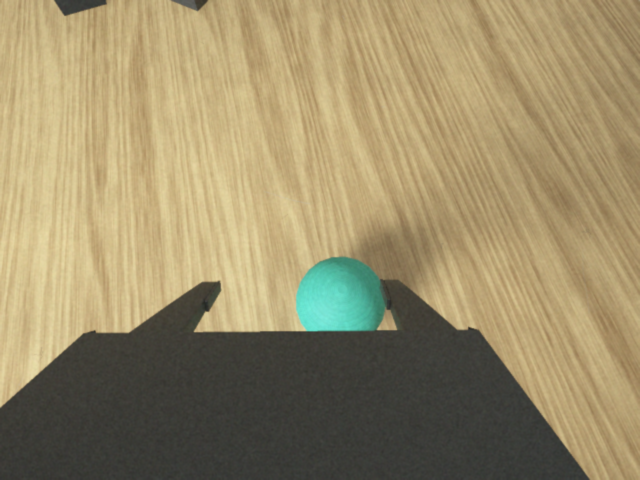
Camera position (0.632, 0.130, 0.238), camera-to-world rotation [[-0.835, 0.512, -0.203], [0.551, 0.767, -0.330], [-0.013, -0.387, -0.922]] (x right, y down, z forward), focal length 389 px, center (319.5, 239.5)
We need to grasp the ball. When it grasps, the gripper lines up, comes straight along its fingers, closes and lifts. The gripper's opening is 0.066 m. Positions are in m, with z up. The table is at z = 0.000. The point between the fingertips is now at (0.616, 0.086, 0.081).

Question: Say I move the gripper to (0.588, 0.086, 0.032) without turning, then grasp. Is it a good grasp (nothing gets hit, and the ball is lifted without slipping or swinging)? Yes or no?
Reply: Yes

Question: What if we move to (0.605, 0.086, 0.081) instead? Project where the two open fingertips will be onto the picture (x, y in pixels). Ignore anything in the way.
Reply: (243, 272) and (400, 270)

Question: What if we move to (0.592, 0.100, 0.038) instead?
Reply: (295, 305) and (423, 304)

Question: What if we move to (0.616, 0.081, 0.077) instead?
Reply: (218, 278) and (371, 277)

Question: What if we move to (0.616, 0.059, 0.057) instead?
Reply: (207, 255) and (340, 253)
